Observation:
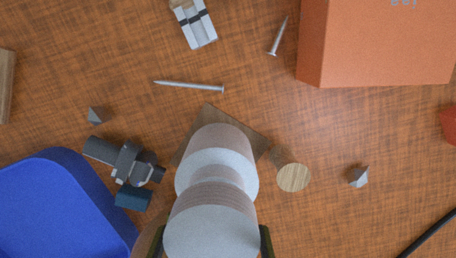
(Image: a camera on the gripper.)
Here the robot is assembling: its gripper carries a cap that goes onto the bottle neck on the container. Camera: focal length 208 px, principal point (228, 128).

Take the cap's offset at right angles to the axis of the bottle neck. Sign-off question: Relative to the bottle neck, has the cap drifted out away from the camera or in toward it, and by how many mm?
In toward the camera, 9.1 mm
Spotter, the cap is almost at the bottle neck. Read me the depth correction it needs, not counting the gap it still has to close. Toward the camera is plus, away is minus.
-9.1 mm
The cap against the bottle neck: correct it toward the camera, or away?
away
